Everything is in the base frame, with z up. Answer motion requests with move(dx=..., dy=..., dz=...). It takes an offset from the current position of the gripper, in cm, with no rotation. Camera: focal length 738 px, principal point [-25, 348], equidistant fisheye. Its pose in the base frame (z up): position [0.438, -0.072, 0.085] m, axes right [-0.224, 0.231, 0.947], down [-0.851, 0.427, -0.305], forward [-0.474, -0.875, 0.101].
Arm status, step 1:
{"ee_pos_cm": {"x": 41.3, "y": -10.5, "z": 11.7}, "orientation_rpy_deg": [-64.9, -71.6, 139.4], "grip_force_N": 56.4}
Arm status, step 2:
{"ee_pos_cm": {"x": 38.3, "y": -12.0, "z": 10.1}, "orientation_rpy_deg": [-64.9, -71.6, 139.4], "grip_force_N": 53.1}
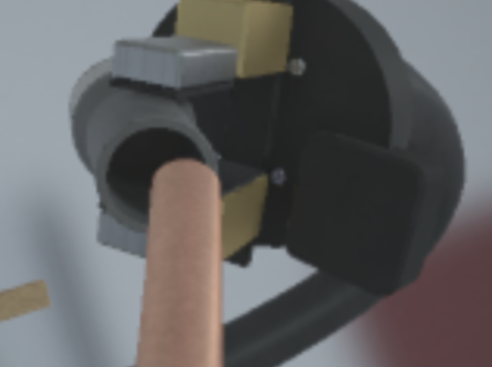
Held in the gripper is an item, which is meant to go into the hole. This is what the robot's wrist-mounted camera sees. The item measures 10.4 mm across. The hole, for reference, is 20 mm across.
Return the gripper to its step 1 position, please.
move(dx=3.0, dy=1.5, dz=1.6)

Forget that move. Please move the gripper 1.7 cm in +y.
move(dx=0.0, dy=1.7, dz=0.0)

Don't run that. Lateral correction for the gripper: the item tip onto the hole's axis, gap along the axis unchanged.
move(dx=-0.7, dy=0.0, dz=-0.1)
